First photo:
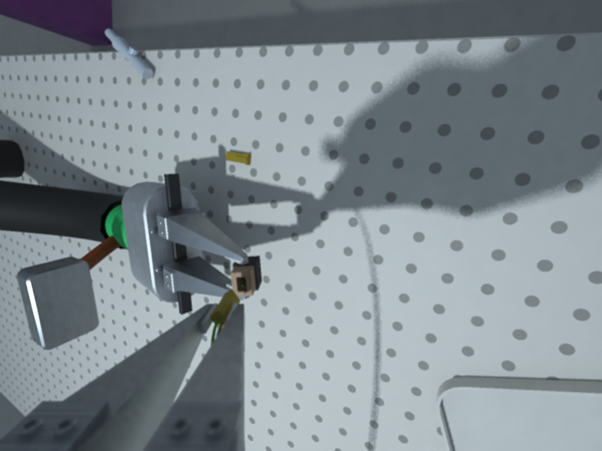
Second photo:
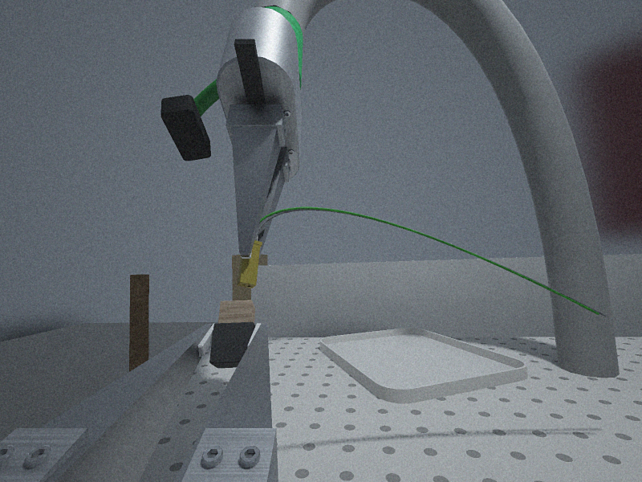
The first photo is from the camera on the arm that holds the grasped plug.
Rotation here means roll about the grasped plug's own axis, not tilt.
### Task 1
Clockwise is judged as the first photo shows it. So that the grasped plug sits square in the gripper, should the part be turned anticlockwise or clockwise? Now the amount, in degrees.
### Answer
Clockwise, 32°
